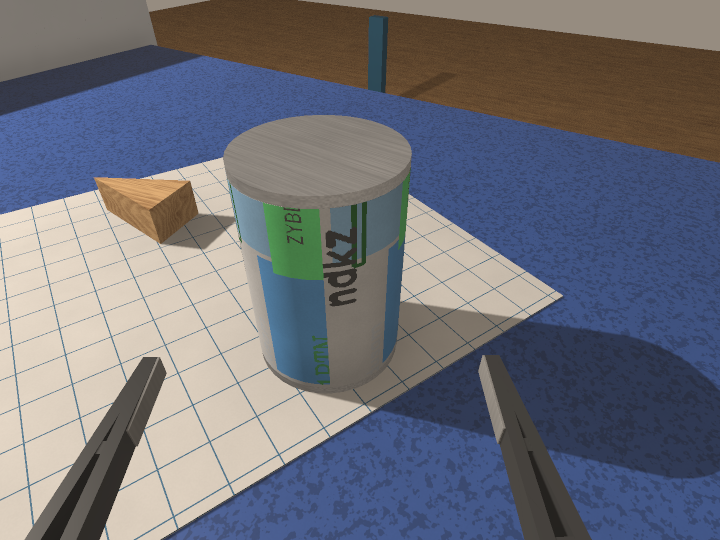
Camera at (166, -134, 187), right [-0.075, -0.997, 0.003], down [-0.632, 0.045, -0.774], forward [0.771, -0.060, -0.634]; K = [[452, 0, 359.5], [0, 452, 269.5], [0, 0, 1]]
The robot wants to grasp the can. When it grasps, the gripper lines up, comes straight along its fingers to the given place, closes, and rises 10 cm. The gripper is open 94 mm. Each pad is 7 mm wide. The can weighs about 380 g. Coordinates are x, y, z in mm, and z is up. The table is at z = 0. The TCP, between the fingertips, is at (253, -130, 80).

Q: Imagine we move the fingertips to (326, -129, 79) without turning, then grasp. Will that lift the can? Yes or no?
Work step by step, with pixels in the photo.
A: Open fingertips: (209, 229) and (430, 228)
Their height above the table: 79 mm
Way in: clear.
The fingers overlap it by 27 mm from their tips.
Width at the pads: 70 mm
Once gripped, the pads press on it about 15° from head-on.
Weight: about 380 g
Center of mass: (324, 258)
The pads can hold that.
Answer: Yes

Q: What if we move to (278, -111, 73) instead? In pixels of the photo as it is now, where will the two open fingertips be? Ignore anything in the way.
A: (133, 322) and (404, 321)

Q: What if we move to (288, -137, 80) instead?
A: (209, 285) and (472, 284)

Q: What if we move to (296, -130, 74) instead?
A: (197, 284) and (445, 283)

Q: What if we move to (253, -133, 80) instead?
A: (174, 364) and (490, 362)

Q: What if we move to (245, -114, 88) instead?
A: (89, 371) and (438, 369)

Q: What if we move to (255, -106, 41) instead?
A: (127, 435) and (394, 433)

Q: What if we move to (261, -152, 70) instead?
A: (246, 359) and (532, 357)
